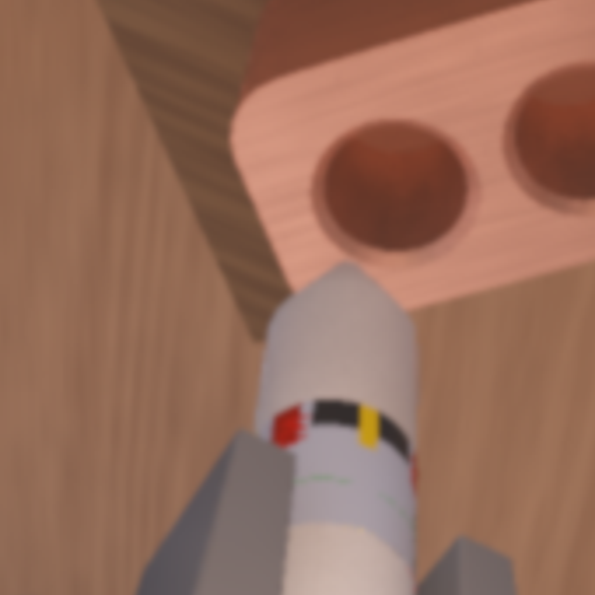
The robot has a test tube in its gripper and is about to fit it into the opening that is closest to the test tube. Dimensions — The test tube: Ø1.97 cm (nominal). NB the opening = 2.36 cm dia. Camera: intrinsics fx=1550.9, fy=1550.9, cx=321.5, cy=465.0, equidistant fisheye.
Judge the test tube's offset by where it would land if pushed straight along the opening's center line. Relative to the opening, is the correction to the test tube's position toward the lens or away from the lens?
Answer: Away from the lens

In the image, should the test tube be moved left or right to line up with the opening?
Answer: Right

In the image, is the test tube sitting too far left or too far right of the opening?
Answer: Left

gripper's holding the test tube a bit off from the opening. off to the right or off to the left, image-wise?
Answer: to the left
